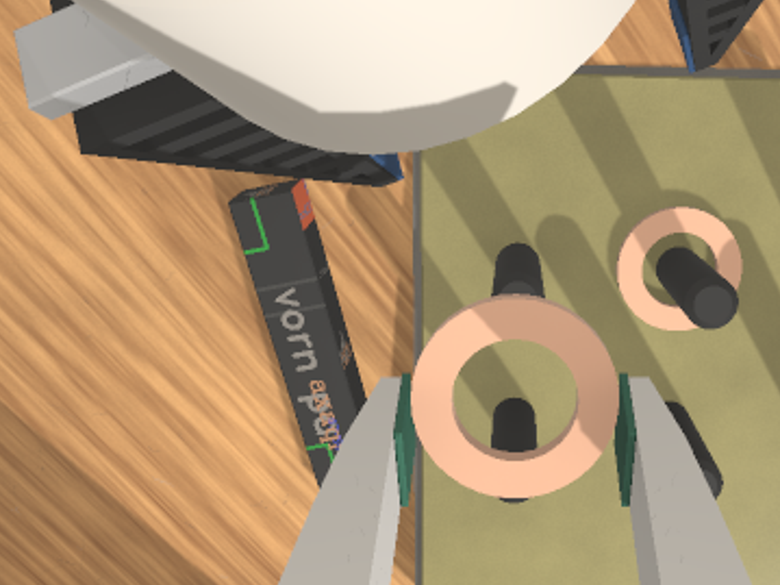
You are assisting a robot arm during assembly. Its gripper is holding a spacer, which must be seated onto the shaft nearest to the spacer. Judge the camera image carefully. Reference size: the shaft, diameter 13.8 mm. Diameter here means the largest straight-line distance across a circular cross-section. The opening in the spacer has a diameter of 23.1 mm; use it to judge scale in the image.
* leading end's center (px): (514, 393)
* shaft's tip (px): (518, 300)
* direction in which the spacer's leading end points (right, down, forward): [0.00, -0.26, 0.96]

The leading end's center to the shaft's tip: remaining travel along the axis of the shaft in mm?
Can't tell exactly when looking along the axis: probably 64 to 90 mm. A look from the side would settle it.
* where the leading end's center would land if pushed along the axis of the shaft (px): (515, 315)
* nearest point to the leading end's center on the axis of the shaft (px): (518, 373)

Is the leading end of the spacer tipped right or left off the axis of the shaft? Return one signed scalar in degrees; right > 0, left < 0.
0

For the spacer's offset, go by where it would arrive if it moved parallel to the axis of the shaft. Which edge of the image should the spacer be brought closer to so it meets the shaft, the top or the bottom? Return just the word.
top

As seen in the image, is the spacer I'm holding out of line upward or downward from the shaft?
downward
